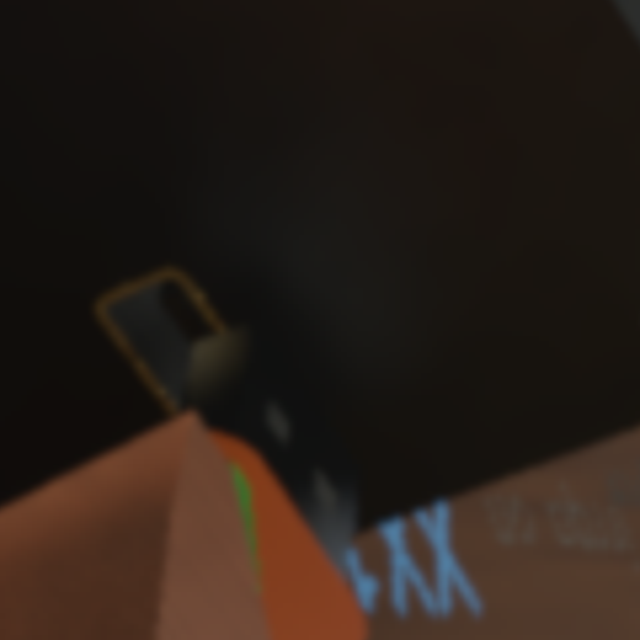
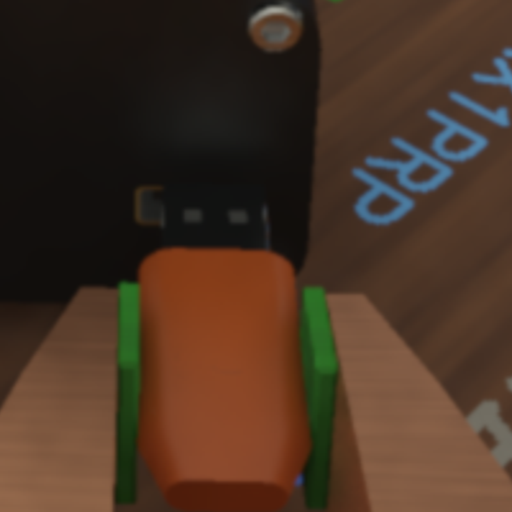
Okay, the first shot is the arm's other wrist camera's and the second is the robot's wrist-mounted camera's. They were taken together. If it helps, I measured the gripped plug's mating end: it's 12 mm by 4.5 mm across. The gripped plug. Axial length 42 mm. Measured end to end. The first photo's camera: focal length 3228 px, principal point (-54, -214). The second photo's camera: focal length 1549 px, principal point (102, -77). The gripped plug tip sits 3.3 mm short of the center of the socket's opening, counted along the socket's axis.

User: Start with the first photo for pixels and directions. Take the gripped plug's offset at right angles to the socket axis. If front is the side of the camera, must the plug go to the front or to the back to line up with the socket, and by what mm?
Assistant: To the back, 1.3 mm.
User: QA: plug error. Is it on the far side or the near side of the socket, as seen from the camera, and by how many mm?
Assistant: Near side, 1.3 mm
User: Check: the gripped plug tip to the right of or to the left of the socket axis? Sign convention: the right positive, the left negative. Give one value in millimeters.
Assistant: 5.1
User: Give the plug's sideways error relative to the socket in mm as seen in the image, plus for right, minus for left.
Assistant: +5.1 mm
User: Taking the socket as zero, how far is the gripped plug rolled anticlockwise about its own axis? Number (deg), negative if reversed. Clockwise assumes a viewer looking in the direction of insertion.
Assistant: -2
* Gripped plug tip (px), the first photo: (278, 407)
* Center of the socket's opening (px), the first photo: (196, 369)
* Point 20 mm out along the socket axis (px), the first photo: (144, 600)
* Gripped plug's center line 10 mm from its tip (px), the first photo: (257, 521)
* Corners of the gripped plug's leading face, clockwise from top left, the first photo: (192, 342), (259, 316), (364, 471), (296, 495)
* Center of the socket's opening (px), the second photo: (191, 205)
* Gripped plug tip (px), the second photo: (212, 196)
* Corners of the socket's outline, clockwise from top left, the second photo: (139, 189), (244, 189), (243, 221), (139, 221)
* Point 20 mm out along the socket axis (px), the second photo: (195, 331)
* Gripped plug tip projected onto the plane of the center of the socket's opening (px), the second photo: (211, 177)
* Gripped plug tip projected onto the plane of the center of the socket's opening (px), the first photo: (285, 371)
